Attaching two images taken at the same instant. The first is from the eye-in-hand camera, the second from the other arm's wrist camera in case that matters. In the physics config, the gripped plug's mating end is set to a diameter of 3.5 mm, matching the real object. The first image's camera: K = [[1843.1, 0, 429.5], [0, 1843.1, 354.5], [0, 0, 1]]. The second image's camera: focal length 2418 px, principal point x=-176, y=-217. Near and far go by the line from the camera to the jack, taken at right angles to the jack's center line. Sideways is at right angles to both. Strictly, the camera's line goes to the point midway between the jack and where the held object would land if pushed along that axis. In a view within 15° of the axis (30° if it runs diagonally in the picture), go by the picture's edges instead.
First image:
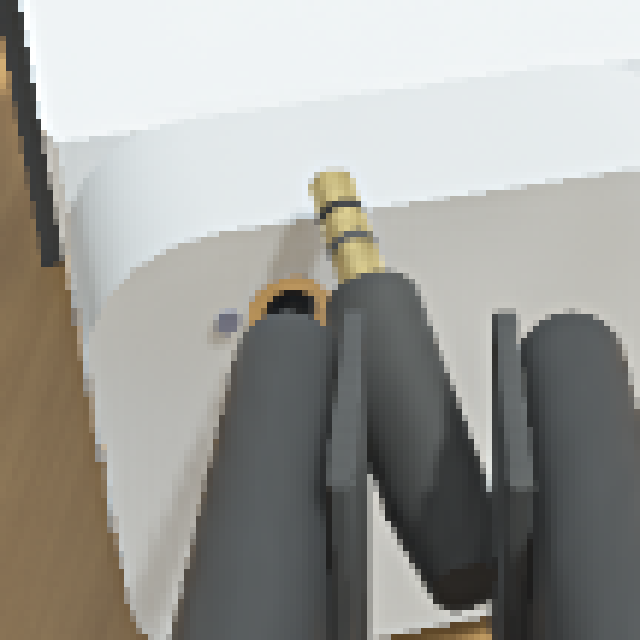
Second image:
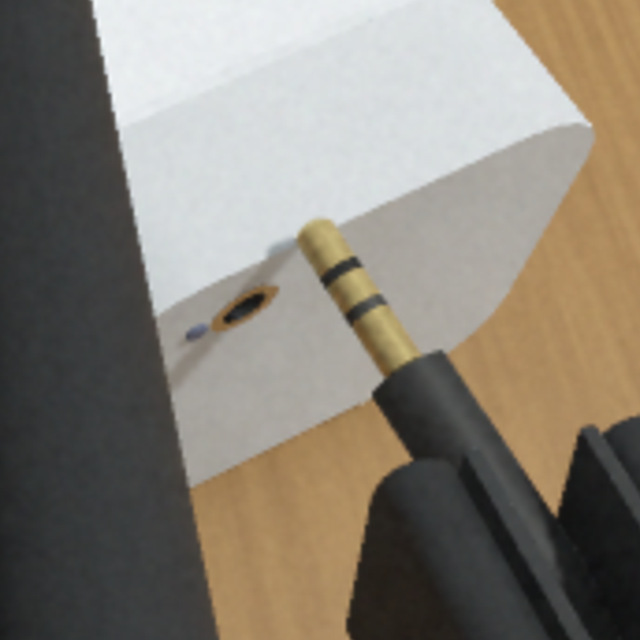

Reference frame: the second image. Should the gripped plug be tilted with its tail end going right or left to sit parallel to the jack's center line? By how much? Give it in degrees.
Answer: 2° right
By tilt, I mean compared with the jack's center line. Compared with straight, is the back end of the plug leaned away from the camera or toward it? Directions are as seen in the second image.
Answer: Away from the camera
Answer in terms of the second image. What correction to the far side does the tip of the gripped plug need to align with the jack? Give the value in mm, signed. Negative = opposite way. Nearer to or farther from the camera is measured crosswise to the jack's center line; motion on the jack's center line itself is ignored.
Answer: 9.0
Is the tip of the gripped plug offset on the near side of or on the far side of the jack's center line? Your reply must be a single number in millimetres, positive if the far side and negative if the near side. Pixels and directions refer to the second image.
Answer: -9.0
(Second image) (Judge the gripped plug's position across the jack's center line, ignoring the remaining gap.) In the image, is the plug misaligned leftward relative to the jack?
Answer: No
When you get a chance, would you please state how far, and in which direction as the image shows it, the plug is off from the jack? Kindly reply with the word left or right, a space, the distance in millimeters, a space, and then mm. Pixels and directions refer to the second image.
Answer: right 8.3 mm
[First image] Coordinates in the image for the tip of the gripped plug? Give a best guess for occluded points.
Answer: x=330, y=182
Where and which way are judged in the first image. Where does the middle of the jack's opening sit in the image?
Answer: x=290, y=310
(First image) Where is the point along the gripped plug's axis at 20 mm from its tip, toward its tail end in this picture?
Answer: x=392, y=367
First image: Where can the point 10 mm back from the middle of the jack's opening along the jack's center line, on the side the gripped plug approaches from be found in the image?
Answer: x=316, y=394
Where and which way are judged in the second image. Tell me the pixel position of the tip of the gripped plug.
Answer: x=310, y=225
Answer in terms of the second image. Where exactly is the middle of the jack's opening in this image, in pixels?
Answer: x=244, y=307
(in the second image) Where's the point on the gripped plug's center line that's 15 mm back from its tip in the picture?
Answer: x=415, y=385
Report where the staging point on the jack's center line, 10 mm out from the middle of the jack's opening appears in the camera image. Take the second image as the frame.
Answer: x=310, y=407
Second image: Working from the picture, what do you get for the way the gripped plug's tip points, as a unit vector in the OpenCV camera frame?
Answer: [-0.45, -0.74, 0.50]
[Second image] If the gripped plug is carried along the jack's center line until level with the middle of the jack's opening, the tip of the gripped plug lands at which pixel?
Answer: x=308, y=223
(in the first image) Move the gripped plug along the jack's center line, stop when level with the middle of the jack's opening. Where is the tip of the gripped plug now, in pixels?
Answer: x=329, y=180
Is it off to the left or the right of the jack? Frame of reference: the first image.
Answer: right
